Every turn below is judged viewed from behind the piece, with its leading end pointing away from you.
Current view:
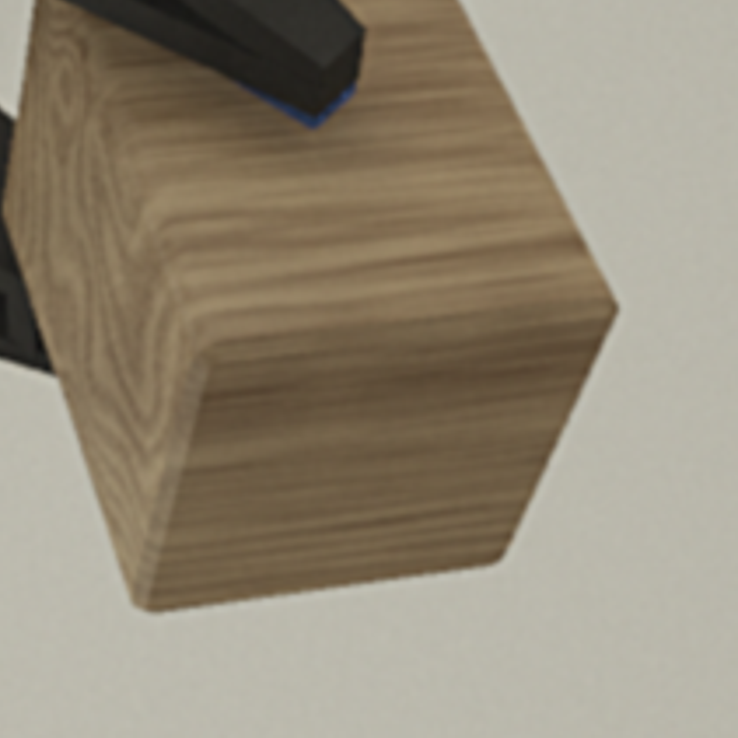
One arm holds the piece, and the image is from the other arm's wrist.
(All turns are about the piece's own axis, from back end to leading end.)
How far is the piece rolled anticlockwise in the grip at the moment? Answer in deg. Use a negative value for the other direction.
+8

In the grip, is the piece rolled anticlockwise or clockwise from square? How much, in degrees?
8° anticlockwise
